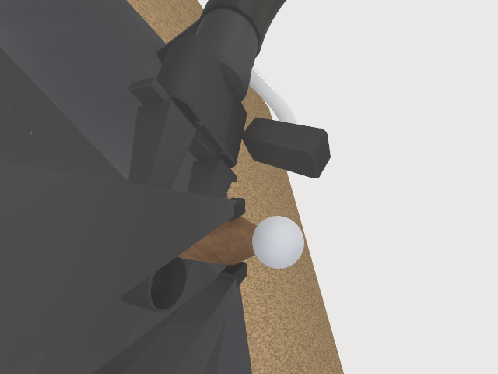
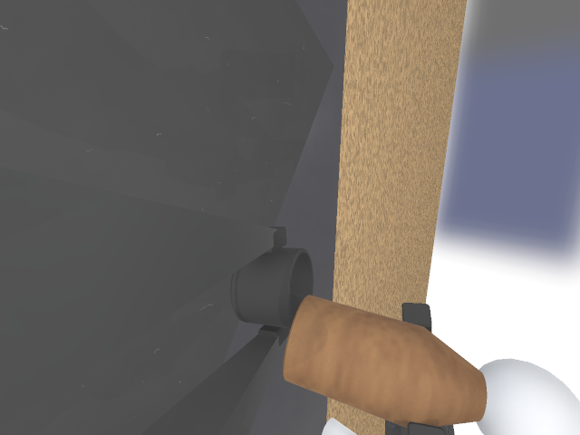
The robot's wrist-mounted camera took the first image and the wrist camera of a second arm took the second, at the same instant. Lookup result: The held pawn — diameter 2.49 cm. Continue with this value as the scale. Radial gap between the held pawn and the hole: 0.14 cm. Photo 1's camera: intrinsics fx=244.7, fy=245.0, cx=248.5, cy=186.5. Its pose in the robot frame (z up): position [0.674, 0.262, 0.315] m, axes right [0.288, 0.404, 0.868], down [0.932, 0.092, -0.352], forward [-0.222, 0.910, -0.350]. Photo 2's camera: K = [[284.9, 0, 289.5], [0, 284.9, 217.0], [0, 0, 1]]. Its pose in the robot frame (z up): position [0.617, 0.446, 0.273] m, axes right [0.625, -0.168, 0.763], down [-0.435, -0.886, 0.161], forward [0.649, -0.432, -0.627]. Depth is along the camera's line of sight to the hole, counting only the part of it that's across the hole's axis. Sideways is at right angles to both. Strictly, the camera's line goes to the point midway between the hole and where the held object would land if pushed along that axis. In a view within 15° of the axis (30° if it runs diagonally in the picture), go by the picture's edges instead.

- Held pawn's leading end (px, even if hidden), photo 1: (187, 235)
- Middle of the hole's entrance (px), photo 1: (170, 282)
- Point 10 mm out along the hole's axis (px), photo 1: (184, 285)
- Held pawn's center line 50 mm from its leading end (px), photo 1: (262, 240)
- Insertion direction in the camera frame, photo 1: [-0.91, 0.00, 0.41]
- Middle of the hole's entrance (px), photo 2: (302, 287)
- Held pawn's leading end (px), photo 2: (297, 335)
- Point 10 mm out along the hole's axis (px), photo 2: (327, 289)
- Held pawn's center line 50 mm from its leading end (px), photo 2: (487, 398)
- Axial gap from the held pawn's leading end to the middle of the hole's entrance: 6.4 mm
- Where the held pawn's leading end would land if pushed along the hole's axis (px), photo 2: (278, 332)
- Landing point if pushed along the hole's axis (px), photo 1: (178, 234)

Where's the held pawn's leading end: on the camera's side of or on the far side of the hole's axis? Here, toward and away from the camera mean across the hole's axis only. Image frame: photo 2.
Camera's side

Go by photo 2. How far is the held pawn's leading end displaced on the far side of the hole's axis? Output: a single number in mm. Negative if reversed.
-20.7

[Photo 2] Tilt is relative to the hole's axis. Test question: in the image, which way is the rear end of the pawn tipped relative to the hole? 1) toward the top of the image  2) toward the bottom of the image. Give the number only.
2

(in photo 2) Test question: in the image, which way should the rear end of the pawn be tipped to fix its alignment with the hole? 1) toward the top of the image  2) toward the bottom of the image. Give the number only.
1

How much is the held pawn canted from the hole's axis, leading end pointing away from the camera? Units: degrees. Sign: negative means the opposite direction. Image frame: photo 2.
-5

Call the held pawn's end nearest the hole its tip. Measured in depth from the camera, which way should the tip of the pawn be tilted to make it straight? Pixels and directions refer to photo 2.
Away from the camera

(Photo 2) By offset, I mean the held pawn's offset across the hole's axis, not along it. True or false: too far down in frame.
True
